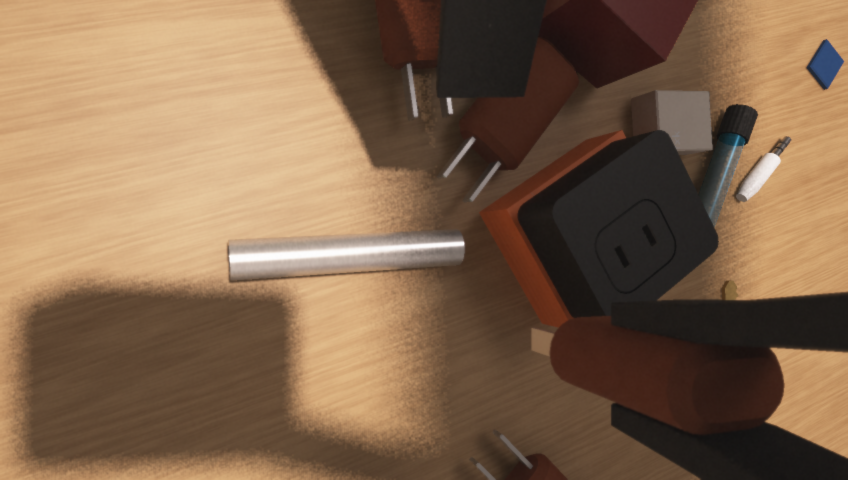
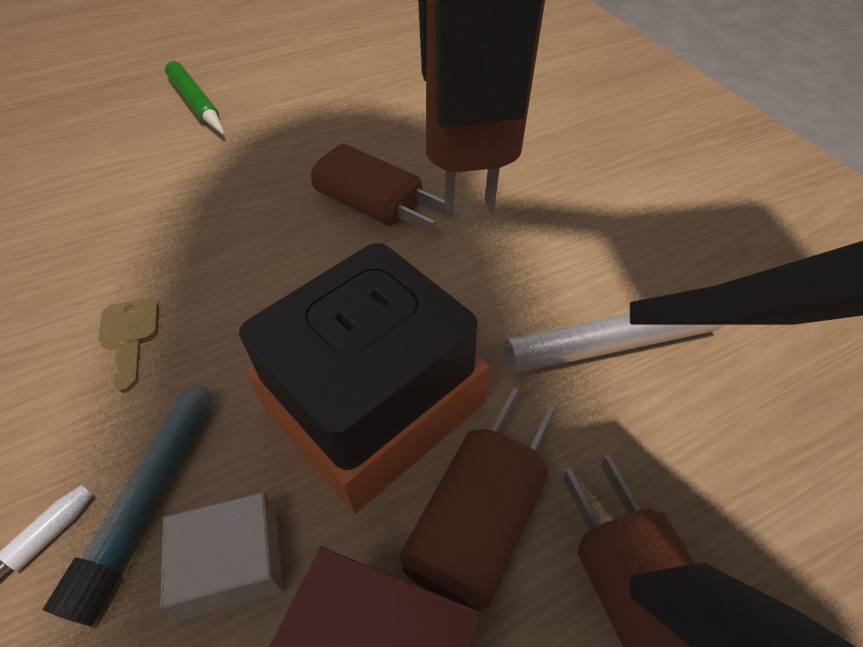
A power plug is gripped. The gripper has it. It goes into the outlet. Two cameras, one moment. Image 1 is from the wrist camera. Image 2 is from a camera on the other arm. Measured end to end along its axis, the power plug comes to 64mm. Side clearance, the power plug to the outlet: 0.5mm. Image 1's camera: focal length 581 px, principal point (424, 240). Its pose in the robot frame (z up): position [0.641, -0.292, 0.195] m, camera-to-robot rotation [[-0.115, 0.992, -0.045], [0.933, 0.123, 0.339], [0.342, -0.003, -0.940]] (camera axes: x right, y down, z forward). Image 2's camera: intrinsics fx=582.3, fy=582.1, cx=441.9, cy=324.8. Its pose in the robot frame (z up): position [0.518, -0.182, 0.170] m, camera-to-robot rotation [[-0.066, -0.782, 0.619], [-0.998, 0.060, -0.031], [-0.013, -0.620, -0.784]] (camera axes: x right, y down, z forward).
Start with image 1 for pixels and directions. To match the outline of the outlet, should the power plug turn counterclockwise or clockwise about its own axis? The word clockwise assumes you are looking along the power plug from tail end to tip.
counterclockwise
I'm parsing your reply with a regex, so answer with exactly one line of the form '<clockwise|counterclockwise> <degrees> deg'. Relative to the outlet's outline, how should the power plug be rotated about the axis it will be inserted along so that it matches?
counterclockwise 32 deg
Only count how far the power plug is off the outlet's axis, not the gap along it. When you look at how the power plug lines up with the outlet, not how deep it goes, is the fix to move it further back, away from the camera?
Yes
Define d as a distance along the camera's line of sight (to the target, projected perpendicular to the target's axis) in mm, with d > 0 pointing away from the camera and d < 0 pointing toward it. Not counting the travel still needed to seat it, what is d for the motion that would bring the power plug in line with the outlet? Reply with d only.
33.0
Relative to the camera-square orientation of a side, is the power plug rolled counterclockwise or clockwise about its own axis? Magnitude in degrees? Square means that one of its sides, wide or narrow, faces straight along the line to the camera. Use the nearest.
counterclockwise, 17°
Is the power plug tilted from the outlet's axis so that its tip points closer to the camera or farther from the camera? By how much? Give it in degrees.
farther, 2°
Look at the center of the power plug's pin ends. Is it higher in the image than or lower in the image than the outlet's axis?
lower
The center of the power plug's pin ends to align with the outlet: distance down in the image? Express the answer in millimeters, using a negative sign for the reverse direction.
-30.4
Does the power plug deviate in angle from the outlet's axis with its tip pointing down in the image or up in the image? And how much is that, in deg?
0°
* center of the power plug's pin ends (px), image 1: (553, 337)
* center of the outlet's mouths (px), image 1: (636, 246)
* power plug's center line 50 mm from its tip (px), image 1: (681, 373)
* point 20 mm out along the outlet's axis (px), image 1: (684, 246)
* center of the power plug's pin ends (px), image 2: (469, 208)
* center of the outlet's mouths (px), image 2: (362, 308)
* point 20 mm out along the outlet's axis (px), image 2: (352, 259)
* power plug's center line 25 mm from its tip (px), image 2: (474, 137)
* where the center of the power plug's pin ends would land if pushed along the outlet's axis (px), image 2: (468, 230)
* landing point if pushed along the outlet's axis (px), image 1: (536, 332)
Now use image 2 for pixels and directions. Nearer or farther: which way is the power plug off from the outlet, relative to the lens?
Farther
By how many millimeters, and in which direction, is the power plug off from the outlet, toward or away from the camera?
30.0 mm away from the camera
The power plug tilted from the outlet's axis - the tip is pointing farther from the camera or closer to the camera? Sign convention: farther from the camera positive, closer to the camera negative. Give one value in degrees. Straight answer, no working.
0
